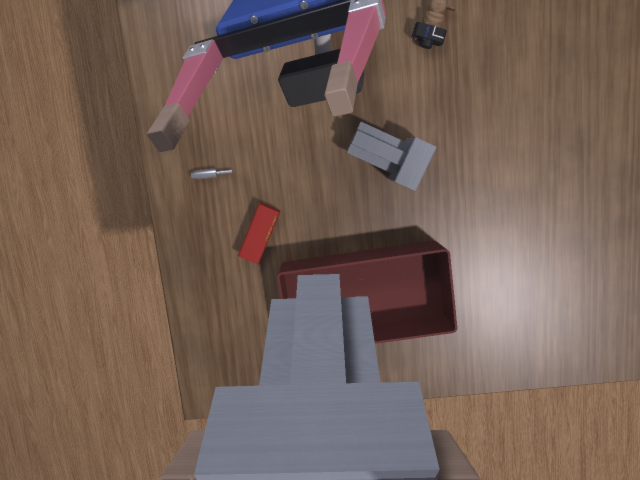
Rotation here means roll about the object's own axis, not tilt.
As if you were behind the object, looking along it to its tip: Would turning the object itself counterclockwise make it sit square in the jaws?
No
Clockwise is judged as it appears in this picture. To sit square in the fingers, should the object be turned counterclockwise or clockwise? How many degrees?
2° clockwise
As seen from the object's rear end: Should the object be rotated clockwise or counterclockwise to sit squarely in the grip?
Clockwise
